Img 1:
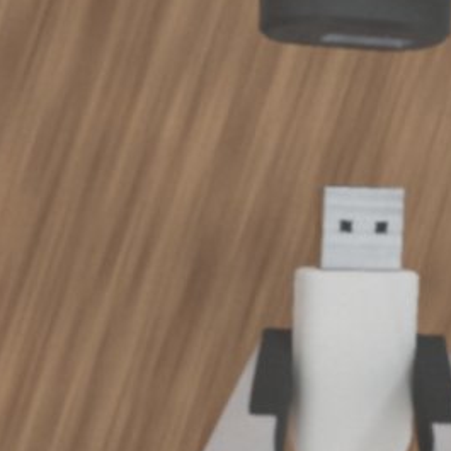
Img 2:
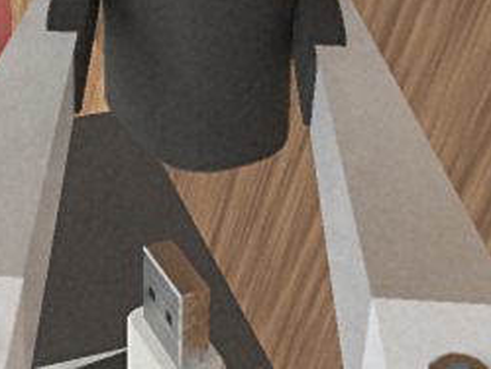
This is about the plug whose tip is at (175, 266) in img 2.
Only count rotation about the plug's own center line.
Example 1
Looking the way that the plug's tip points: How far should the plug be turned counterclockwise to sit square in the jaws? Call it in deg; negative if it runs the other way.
17
